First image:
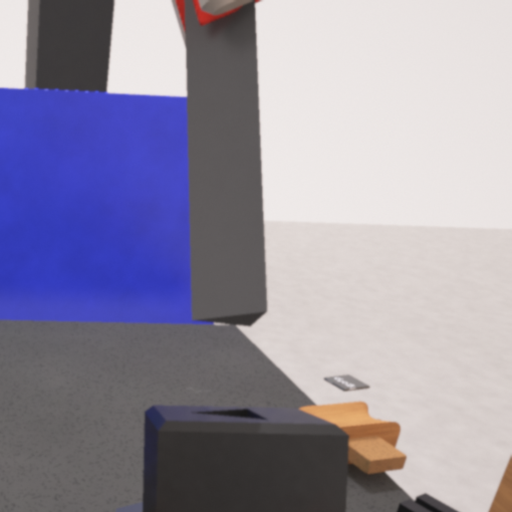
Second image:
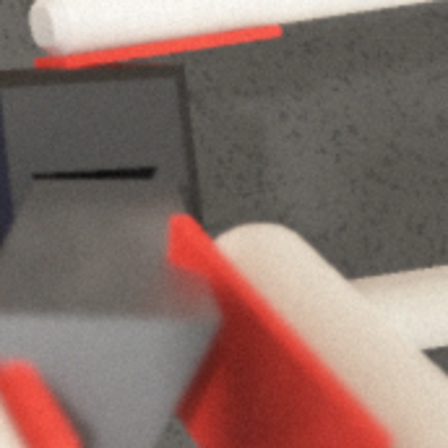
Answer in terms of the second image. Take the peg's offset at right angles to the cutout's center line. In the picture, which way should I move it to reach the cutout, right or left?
right
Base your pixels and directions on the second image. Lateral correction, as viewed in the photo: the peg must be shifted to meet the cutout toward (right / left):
Right
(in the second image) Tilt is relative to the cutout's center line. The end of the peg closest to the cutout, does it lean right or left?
It leans right.
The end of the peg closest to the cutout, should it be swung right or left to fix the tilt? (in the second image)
It should be swung left.
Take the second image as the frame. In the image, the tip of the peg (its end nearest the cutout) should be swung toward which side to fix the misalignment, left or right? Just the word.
left
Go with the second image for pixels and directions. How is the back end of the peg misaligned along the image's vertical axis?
Tilted down
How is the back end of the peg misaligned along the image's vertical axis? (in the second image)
Tilted down
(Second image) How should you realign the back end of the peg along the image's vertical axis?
Tilt it up
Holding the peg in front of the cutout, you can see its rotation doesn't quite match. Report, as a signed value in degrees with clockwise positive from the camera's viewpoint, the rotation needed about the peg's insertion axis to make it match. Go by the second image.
-3 degrees
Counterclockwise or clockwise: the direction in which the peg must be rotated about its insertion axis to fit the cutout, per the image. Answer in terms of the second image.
counterclockwise
